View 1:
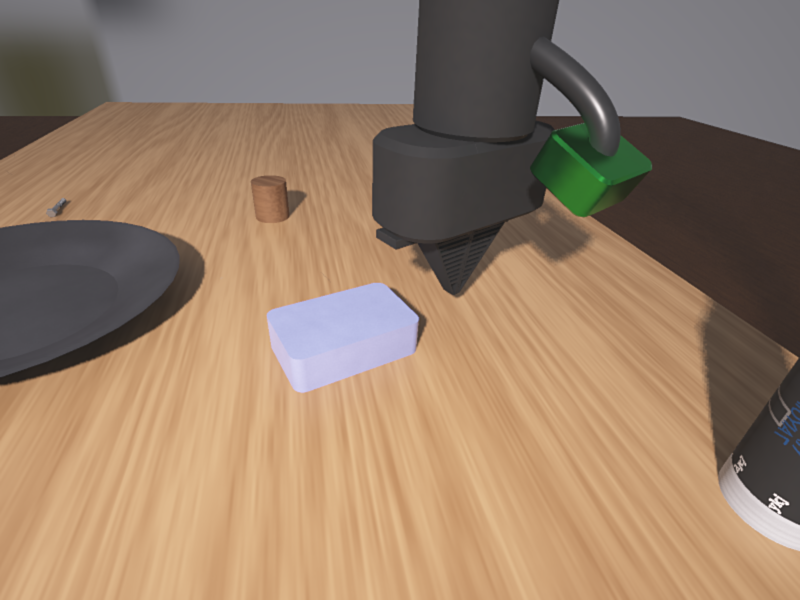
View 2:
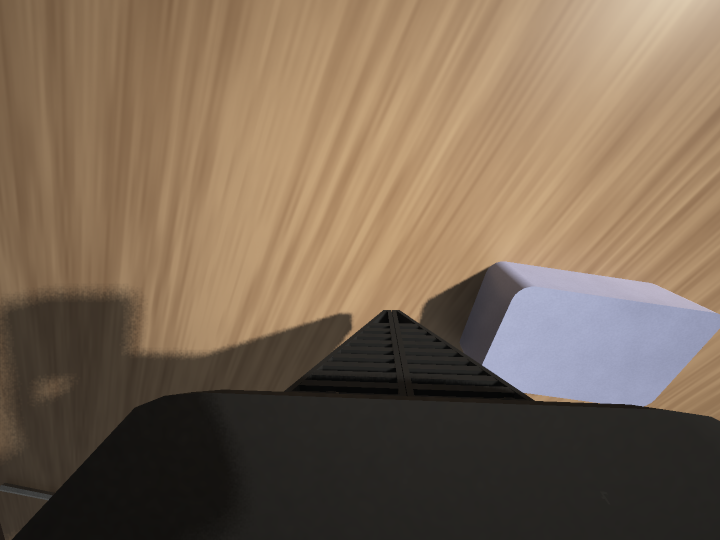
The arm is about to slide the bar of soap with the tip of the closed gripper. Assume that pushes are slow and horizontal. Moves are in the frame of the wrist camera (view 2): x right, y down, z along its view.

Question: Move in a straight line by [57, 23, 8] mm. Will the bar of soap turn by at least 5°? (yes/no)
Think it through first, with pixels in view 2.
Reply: The push goes from [391, 319] to [509, 364].
In view 2, it goes mostly right.
The center of mass is at [569, 335]. Projected to the push's height, it's at [579, 344].
The push's line passes below the center of mass.
Pushing right, below the center of mass, turns it counterclockwise.
Answer: yes
